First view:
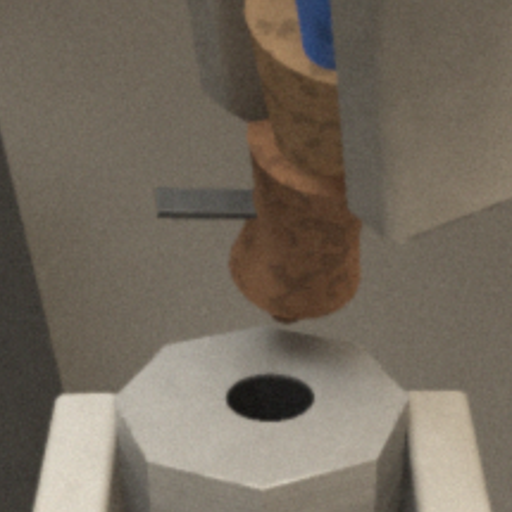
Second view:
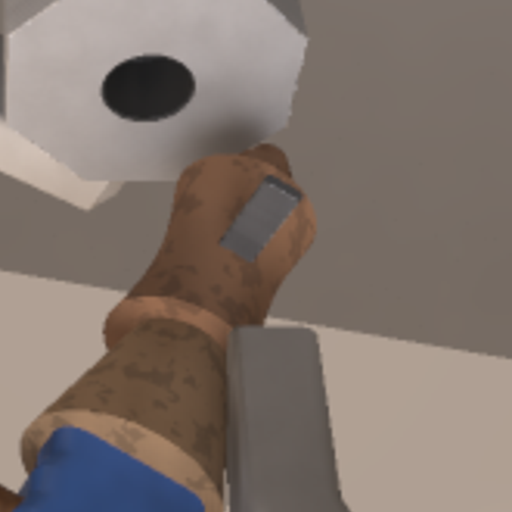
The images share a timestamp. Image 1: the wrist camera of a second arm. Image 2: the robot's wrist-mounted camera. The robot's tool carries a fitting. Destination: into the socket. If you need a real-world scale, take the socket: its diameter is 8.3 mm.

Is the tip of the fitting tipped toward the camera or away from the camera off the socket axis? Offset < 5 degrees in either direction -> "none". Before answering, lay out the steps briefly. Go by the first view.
If it were straight, the fitting would be seen about 62° from end-on
It's seen about 37° from end-on
Its back end leans 62 - 37 = 25° toward the camera, so its tip points away from the camera
Answer: Away
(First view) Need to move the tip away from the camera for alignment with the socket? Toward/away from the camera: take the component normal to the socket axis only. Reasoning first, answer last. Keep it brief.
The first view: tip at (285,310), socket at (270,397)
The second view: tip at (269,158), socket at (148,89)
Let g be the gap along the axis, d the offset away from the first view's camera, and s the offset to the right in the first view
s ≈ 1.6 mm
In the first view it looks 9.5 mm out along the axis: 0.84 g + 0.54 d = 9.5
In the second view it looks 10.9 mm across the axis (right is positive): 0.83 d - 0.55 s = 10.9
Solving: g = 2.2 mm, d = 14.2 mm
Answer: No
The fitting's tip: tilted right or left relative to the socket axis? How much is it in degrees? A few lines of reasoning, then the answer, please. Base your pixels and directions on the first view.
Tip at (285,310)
30 mm back along its center line: (329,110)
If it were straight, that would be at (286,41)
The difference has a component of 40.2 px right
At about 10.76 px/mm, that's 40.2 / 10.76 = 3.7 mm
Its back end leans asin(3.7 / 30) = 7° that way, so its tip points left
Answer: Left, 7 degrees
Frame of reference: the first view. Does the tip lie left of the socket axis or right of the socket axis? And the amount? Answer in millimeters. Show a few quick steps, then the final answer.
Tip at (285,310), socket at (270,397)
Gap along the axis ≈ 2.1 mm
Pushed straight in, it lands at (285,327)
Its miss has a component of 15.3 px right
Scale that way ≈ 9.47 px/mm
Offset = 15.3 / 9.47 = 1.6 mm
Answer: Right, 1.6 mm
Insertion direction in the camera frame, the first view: [0.00, 0.89, 0.46]
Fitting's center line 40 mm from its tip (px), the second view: (120,483)
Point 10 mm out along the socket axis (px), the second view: (157,169)
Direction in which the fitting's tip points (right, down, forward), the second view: [0.35, -0.66, 0.67]
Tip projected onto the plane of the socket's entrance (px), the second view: (266,141)
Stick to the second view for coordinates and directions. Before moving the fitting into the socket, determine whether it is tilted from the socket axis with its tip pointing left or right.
Right
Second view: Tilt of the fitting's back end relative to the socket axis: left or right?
Left
